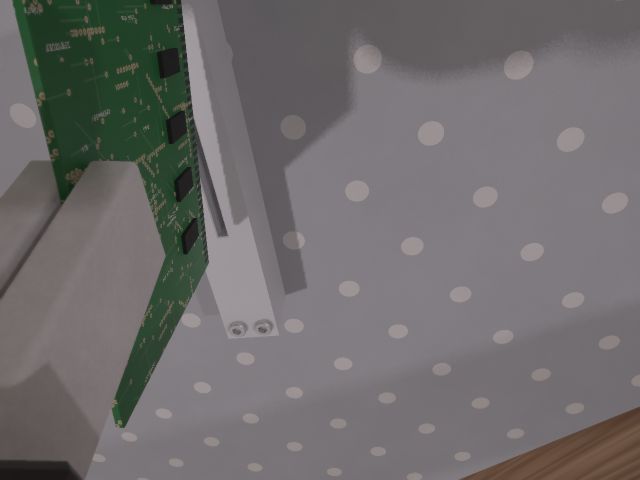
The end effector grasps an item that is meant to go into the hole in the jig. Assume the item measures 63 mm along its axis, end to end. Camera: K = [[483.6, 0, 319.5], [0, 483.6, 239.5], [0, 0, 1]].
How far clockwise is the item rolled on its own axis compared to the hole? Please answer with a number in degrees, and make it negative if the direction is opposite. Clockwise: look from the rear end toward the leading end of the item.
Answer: 8
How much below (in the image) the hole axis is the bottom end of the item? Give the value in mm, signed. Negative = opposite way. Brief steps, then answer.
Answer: Leading end at (192,129), hole at (186,117)
Gap along the axis ≈ 9.9 mm
Pushed straight in, it lands at (201,115)
Its miss has a component of 1.6 px up in the image
Scale that way ≈ 3.48 px/mm
Offset = 1.6 / 3.48 = 0.5 mm
Final answer: -0.5
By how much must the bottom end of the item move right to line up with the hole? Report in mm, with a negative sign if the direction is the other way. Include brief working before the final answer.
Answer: Leading end at (192,129), hole at (186,117)
Gap along the axis ≈ 9.9 mm
Pushed straight in, it lands at (201,115)
Its miss has a component of 14.7 px right
Scale that way ≈ 3.51 px/mm
Offset = 14.7 / 3.51 = 4.2 mm
Final answer: -4.2
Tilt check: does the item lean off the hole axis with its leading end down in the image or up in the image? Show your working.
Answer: Leading end at (192,129)
30 mm back along its center line: (152,162)
If it were straight, that would be at (154,182)
The difference has a component of 19.2 px up in the image
At about 4.38 px/mm, that's 19.2 / 4.38 = 4.4 mm
Its rear end leans asin(4.4 / 30) = 8° that way, so its leading end points down in the image
Final answer: down
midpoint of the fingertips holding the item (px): (104,210)
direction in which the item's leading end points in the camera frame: [0.04, -0.44, 0.90]
